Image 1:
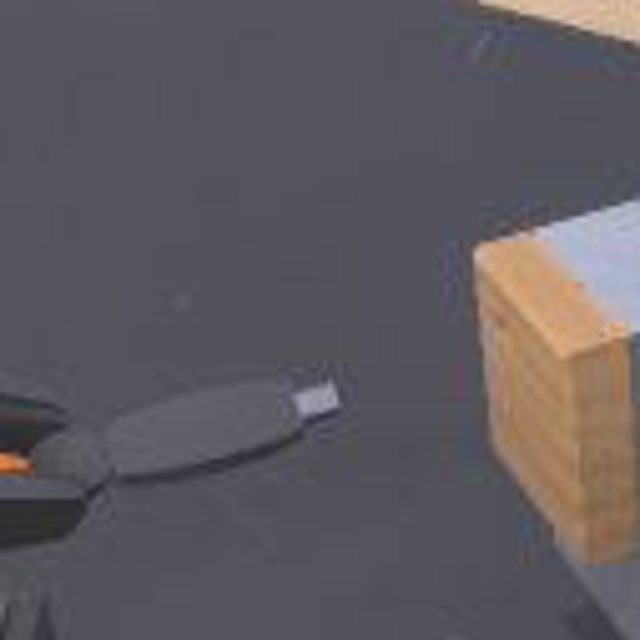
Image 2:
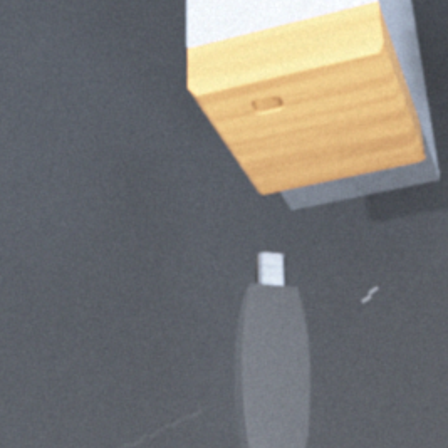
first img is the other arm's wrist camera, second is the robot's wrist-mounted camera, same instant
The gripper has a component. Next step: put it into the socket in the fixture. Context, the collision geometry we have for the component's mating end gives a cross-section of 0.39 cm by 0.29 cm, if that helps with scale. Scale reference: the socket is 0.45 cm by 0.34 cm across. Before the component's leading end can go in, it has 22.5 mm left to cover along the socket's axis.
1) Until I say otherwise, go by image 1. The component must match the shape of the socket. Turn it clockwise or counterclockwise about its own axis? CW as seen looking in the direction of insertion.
counterclockwise
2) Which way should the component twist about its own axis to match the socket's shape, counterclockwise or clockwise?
counterclockwise
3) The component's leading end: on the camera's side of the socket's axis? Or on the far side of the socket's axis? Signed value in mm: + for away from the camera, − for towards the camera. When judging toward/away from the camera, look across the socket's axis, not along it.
+4.4
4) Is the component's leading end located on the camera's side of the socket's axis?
no
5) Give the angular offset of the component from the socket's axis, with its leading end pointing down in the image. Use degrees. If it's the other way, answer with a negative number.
+1
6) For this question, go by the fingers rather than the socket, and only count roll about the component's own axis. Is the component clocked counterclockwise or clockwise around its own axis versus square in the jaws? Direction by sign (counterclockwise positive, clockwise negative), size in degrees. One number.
-14
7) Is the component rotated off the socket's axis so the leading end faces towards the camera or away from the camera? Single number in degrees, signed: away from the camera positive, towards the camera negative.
-2
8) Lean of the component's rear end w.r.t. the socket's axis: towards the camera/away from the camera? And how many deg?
away, 2°
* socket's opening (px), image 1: x=503, y=328
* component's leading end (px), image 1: x=335, y=399
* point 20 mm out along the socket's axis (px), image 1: x=355, y=372
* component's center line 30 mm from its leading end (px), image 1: x=103, y=459
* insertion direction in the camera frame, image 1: [0.91, -0.23, 0.34]
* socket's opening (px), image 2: x=267, y=105
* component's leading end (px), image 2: x=270, y=257
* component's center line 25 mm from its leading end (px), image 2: x=273, y=433
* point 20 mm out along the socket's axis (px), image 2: x=274, y=224
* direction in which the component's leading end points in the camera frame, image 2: [-0.02, -0.87, 0.49]
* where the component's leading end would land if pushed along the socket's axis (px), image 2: x=262, y=124
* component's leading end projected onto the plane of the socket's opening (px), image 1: x=499, y=350
